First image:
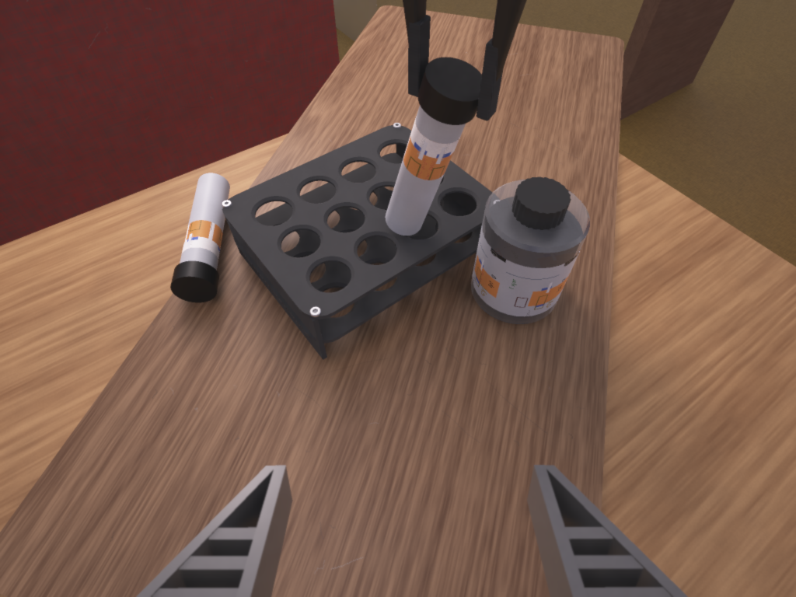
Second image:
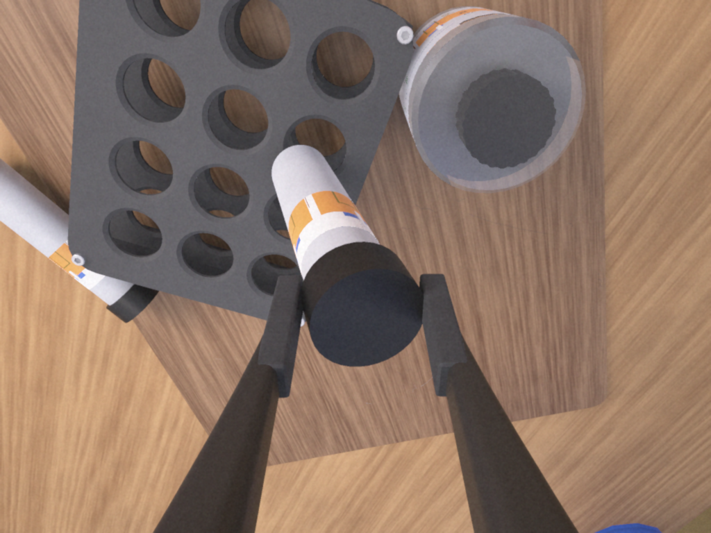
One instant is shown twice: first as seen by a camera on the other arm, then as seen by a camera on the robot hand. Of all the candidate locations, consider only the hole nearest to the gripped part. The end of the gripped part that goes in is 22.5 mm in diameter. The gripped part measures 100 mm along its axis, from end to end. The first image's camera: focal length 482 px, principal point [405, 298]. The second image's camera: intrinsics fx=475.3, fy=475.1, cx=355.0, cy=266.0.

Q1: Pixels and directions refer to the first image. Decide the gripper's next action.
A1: Tilt the gripped part's tail end 12.8 degrees left and 7.6 degrees away from the camera, pivoting on its tip. Move the gripped part 9.7 mm right and 3.2 mm away from the camera. Then push it straight in.

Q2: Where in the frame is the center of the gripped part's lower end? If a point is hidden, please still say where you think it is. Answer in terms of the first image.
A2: [403, 221]

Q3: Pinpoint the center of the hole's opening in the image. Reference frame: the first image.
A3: [419, 223]

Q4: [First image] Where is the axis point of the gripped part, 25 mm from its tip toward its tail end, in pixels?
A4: [413, 193]

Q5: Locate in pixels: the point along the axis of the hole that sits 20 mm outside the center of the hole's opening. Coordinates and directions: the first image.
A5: [420, 199]

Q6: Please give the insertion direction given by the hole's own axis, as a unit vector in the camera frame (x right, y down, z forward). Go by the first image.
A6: [-0.01, 0.59, 0.81]

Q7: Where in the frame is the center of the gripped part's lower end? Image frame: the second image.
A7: [299, 172]

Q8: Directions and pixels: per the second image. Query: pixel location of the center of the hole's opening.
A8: [316, 149]

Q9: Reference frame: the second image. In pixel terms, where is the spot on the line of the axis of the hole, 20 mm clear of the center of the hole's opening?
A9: [312, 166]

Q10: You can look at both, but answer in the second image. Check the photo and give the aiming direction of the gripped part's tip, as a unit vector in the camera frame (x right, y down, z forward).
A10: [-0.25, -0.50, 0.83]

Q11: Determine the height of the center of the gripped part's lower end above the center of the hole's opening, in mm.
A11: 5.2

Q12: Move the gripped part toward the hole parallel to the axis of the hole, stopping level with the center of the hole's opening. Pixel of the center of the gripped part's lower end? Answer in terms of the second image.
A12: [301, 167]

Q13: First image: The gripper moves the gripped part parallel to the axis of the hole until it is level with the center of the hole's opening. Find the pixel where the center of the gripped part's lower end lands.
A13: [403, 227]
